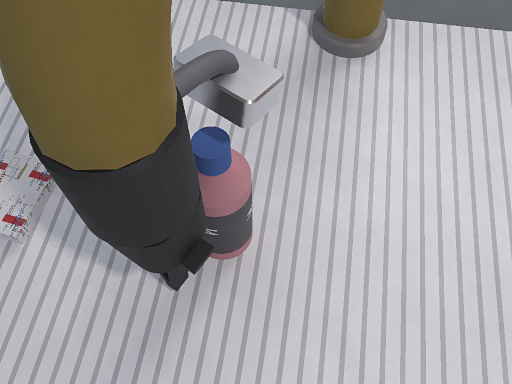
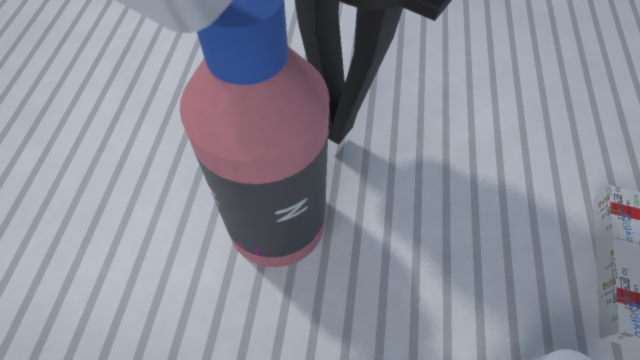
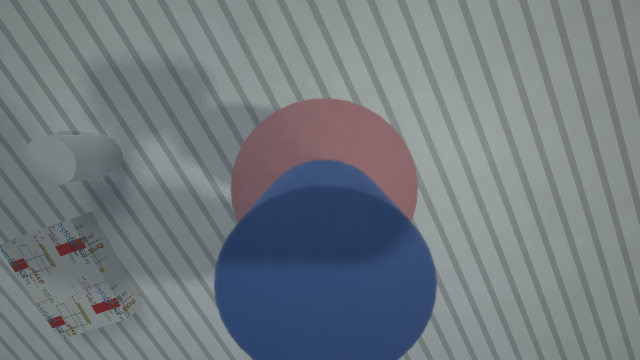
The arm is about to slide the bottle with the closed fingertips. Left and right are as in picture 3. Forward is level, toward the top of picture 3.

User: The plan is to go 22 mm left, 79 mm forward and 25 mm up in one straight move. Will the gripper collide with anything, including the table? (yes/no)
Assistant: yes
